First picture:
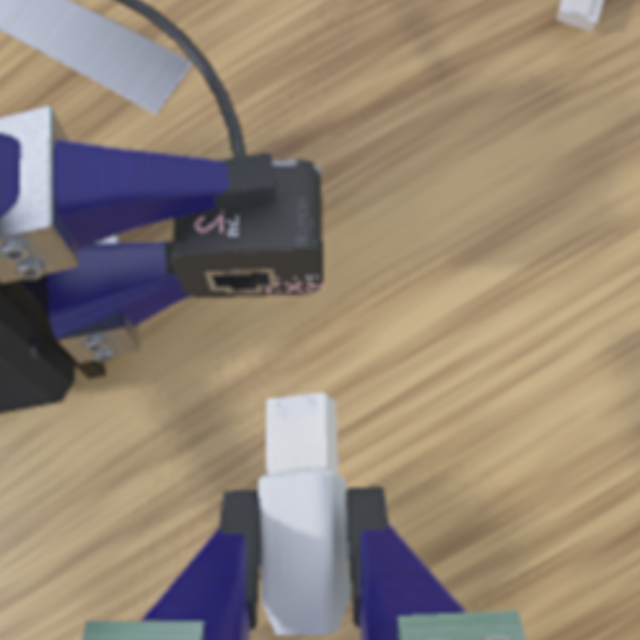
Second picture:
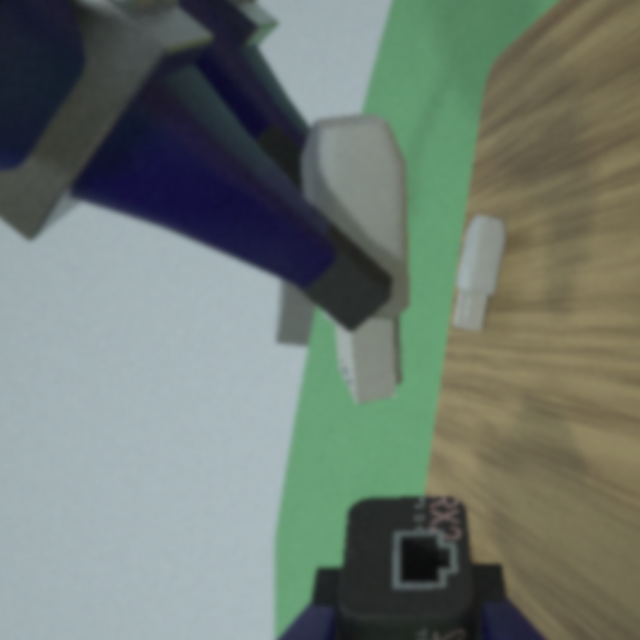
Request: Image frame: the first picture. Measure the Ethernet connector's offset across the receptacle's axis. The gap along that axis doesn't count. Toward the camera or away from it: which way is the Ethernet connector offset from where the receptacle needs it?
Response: Toward
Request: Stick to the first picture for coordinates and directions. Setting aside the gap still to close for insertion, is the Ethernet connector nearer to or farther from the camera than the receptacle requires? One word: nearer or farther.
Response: nearer
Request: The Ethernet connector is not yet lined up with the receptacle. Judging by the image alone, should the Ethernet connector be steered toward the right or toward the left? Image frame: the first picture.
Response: Toward the left
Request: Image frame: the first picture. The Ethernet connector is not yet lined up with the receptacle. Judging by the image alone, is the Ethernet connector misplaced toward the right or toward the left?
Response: Toward the right
